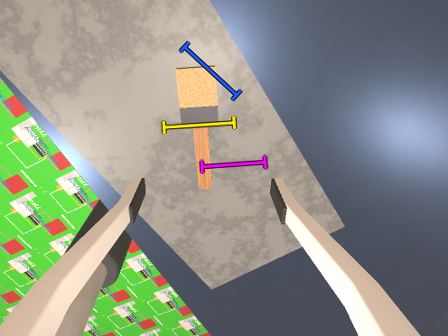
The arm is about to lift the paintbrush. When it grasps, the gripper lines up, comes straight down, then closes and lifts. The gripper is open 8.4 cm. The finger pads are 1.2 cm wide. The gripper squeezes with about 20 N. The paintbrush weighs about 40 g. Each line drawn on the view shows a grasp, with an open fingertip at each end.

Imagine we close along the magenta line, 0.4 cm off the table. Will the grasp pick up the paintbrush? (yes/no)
no
